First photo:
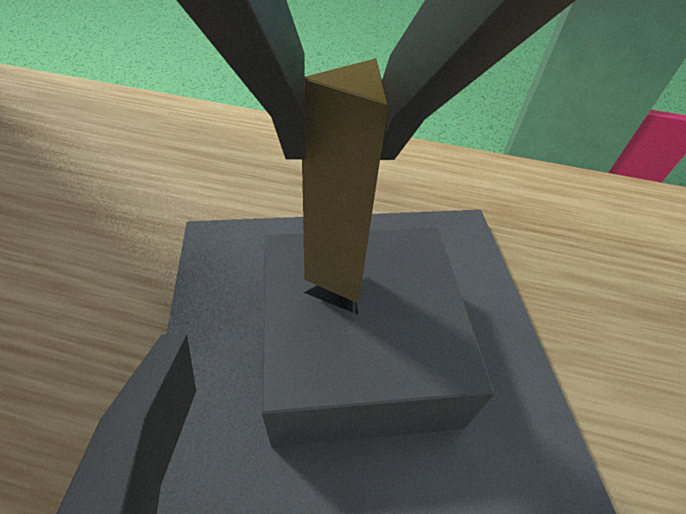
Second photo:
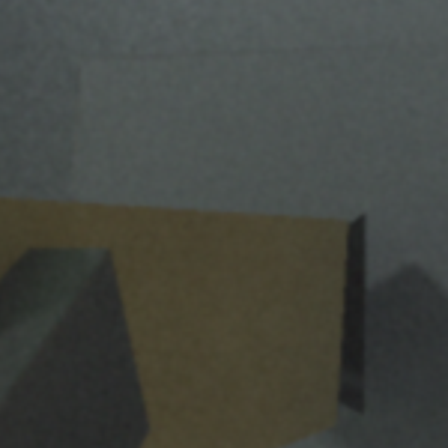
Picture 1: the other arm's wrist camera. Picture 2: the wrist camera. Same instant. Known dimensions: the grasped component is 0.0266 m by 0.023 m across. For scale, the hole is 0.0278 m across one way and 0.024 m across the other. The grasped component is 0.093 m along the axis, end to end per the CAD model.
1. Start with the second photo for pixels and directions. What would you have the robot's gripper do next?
Roll the grasped component 2° anticlockwise, as seen from its back end. Then push it straight in.
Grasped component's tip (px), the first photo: [338, 279]
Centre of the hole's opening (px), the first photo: [337, 290]
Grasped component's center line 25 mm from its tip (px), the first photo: [341, 242]
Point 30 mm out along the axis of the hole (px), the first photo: [340, 248]
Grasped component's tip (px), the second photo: [285, 320]
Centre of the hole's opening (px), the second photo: [307, 315]
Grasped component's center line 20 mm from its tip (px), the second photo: [225, 330]
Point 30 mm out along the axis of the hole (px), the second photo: [217, 332]
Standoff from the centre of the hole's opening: 8.7 mm
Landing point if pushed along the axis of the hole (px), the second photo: [308, 316]
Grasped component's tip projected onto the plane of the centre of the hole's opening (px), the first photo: [338, 290]
